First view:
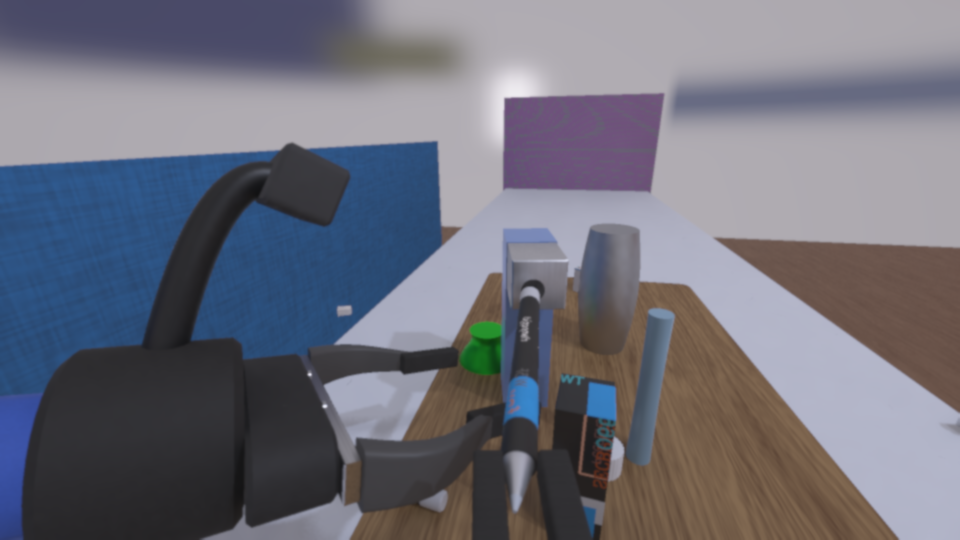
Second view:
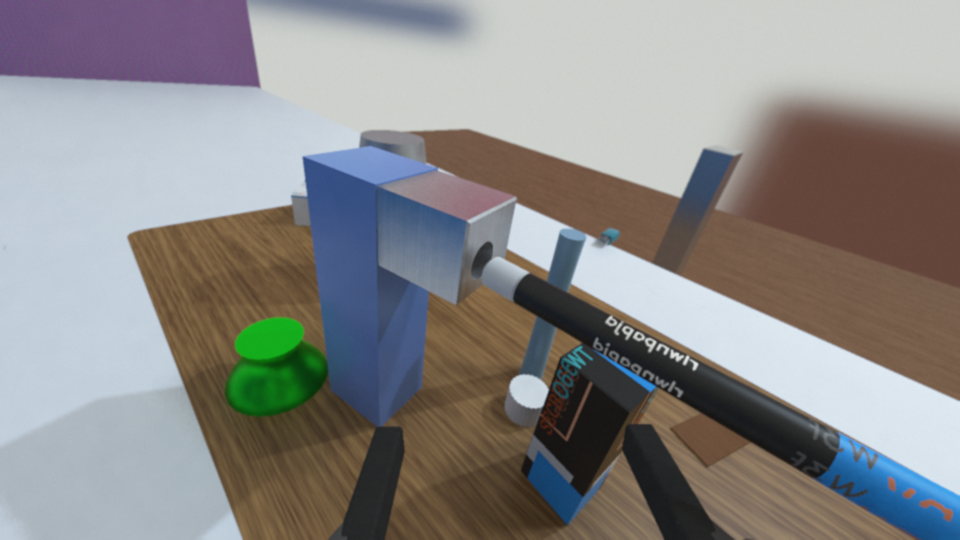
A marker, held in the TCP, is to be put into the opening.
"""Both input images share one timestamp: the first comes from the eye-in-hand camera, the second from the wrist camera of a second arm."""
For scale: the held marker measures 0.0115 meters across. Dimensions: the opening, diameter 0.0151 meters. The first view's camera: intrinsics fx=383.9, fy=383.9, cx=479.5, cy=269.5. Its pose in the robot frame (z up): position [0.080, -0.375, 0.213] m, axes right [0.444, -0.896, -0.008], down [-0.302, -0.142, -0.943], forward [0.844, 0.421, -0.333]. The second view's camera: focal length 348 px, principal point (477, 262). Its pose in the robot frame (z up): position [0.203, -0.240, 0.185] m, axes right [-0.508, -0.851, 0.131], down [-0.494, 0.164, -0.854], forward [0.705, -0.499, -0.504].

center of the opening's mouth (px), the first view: (532, 290)
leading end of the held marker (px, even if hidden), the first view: (530, 295)
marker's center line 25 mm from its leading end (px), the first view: (528, 312)
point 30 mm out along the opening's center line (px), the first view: (540, 311)
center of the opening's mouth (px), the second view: (482, 260)
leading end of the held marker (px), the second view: (490, 270)
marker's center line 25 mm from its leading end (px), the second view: (549, 303)
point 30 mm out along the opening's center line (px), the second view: (558, 293)
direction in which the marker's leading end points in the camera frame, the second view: [-0.75, -0.41, 0.52]
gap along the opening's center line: 5.0 mm
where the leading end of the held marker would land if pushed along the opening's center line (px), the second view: (478, 265)
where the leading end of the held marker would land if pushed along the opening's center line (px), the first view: (529, 291)
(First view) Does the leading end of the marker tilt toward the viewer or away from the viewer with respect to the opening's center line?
away
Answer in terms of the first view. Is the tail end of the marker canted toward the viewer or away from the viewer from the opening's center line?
toward
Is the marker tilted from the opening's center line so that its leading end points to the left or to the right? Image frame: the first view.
right
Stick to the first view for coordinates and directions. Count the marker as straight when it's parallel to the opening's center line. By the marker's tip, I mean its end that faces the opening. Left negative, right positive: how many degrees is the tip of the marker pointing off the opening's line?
8°
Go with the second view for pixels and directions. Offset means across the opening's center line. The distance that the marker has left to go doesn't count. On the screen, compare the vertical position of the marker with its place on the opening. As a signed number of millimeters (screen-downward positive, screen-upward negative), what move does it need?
-2.1 mm
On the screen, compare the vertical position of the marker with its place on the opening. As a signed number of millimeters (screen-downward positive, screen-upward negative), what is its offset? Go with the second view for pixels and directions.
+2.1 mm
